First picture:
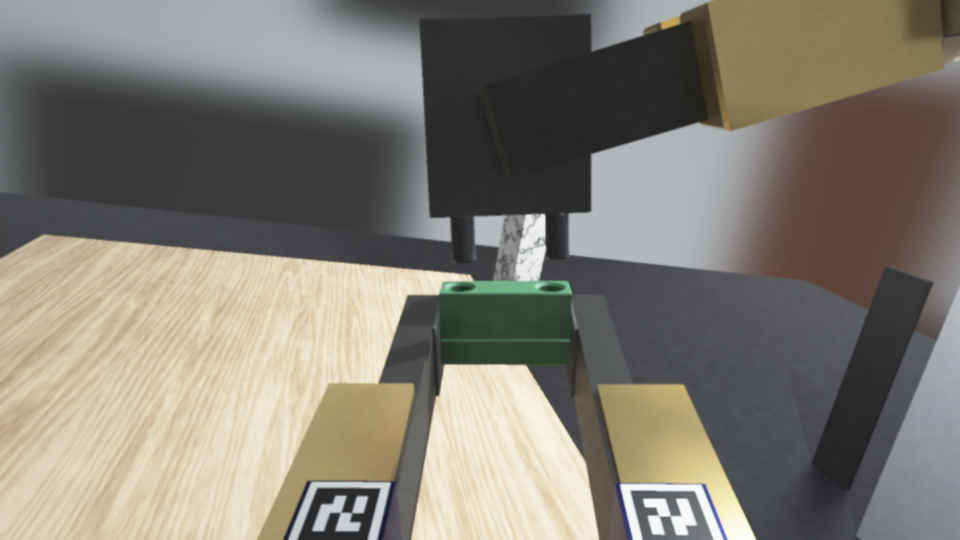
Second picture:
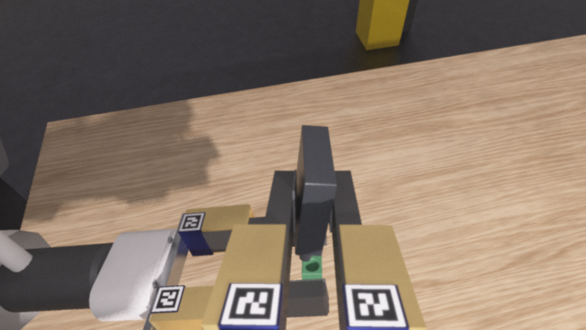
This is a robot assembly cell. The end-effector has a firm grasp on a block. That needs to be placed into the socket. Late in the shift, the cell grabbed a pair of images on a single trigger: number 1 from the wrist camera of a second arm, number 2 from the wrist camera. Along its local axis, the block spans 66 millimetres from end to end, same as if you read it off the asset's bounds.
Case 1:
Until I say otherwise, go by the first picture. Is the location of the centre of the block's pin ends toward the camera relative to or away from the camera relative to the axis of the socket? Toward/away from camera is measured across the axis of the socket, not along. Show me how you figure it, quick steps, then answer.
The first picture: tip at (510,259), socket at (505,286)
The second picture: tip at (304,237), socket at (311,245)
Let g be the gap along the axis, d the offset away from the first picture's camera, and s the offset to the right in the first picture
s ≈ 1.7 mm
In the first picture it looks 8.0 mm out along the axis: 0.95 g + 0.32 d = 8.0
In the second picture it looks -4.7 mm across the axis (right is positive): 1.0 d - 0.01 s = -4.7
Solving: g = 10.0 mm, d = -4.7 mm
Final answer: toward

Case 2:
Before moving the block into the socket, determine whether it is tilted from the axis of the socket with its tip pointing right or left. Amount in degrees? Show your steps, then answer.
Tip at (510,259)
50 mm back along its center line: (505,83)
If it were straight, that would be at (511,82)
The difference has a component of 5.5 px left
At about 3.63 px/mm, that's 5.5 / 3.63 = 1.5 mm
Its tail end leans asin(1.5 / 50) = 2° that way, so its tip points right
Final answer: right, 2°

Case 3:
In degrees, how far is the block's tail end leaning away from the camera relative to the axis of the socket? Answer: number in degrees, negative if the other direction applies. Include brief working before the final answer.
If it were straight, the block would be seen about 74° from end-on
It's seen about 81° from end-on
Its tail end leans 81 - 74 = 7° away from the camera, so its tip points toward the camera
Final answer: 7
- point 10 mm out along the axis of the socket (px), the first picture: (505,255)
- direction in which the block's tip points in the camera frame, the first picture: [0.03, 0.98, 0.18]
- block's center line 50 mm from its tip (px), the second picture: (313,176)
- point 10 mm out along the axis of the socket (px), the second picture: (311,235)
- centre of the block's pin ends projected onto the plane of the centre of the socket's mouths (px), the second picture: (304,247)
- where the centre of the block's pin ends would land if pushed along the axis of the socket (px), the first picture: (510,291)
